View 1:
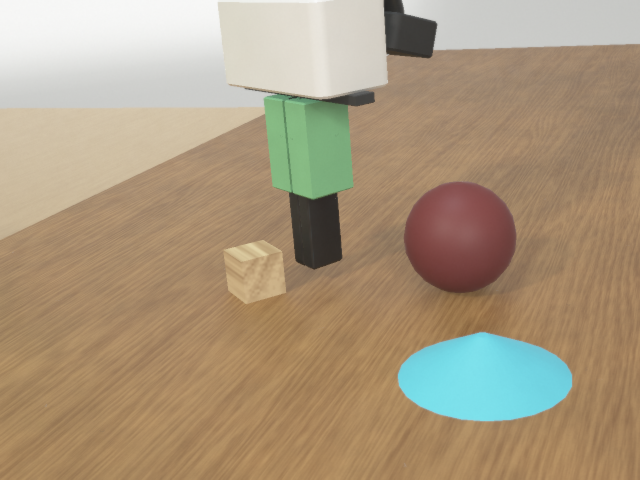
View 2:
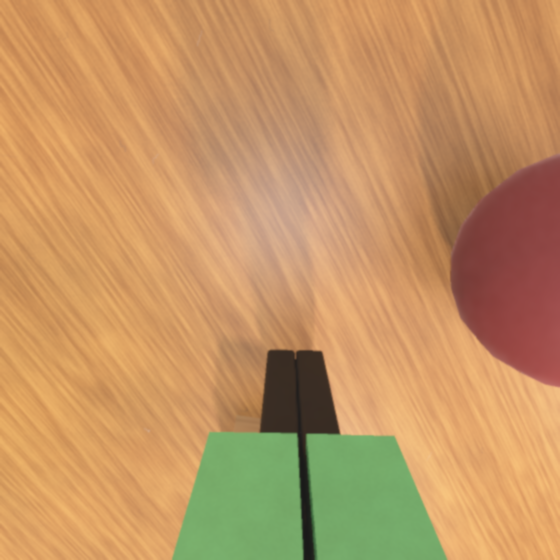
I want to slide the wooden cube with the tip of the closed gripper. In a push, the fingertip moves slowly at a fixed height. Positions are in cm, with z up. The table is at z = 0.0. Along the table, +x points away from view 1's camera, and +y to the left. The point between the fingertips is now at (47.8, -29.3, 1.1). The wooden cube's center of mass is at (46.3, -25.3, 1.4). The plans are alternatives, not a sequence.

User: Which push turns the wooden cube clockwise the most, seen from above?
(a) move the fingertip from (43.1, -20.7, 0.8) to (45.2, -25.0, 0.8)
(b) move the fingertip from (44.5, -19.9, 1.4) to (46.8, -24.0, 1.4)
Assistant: (b)

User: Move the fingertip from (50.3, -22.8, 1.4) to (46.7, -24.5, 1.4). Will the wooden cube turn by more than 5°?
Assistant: Yes

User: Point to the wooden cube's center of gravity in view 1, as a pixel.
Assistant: (254, 271)

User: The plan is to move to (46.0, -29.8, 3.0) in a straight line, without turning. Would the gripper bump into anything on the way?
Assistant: No

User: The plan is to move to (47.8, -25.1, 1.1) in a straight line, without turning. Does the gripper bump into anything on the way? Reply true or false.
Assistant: true

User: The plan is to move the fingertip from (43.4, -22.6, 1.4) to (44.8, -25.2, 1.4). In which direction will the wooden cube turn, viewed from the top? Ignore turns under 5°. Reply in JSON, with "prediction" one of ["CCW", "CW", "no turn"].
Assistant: {"prediction": "CCW"}
